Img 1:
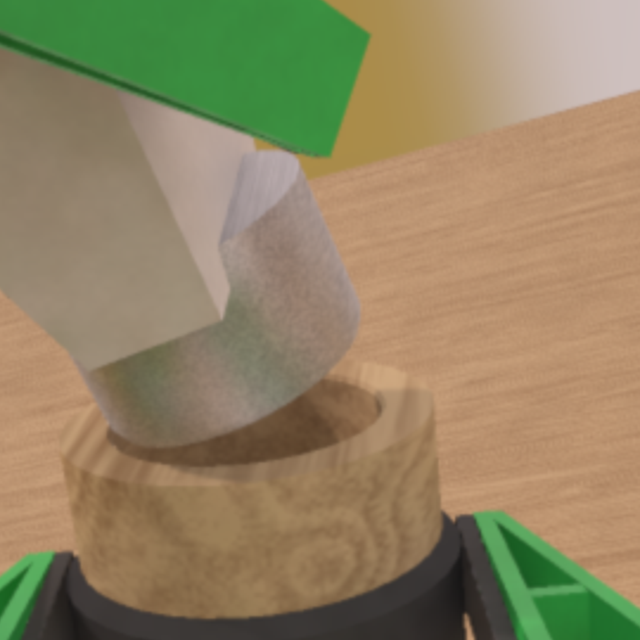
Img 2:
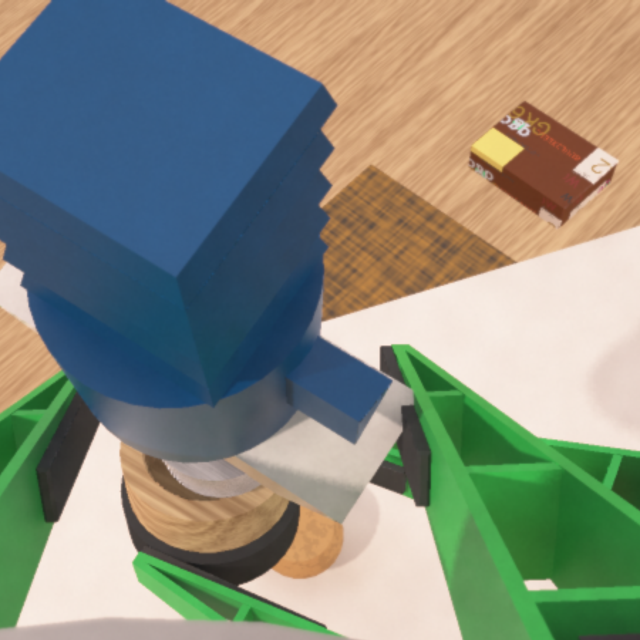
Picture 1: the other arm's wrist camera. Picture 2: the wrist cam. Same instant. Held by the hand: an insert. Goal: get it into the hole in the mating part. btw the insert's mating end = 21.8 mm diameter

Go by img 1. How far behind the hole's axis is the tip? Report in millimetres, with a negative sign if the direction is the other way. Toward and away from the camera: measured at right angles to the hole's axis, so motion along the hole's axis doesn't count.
-3.5
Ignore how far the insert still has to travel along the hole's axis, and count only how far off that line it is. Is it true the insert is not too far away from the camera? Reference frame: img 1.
Yes
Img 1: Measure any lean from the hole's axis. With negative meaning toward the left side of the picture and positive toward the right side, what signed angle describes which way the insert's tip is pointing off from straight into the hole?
+18°
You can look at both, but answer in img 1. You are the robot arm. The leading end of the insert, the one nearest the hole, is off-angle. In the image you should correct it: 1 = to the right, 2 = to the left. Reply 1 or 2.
2
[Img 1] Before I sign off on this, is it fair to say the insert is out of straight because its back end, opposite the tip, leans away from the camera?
No
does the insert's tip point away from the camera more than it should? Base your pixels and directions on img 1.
yes
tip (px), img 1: [237, 369]
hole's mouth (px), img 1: [246, 415]
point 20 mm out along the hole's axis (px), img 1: [215, 165]
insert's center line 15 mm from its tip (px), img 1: [151, 197]
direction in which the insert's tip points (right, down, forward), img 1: [0.39, 0.76, 0.52]
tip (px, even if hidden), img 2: [222, 436]
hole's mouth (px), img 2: [207, 445]
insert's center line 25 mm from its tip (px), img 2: [208, 387]
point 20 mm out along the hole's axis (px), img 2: [199, 372]
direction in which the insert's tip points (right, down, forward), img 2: [0.05, 0.30, 0.95]
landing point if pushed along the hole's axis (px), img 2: [224, 453]
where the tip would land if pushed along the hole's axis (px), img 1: [244, 429]
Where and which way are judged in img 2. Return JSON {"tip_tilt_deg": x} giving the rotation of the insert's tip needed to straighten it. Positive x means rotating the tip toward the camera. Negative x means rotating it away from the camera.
{"tip_tilt_deg": 19}
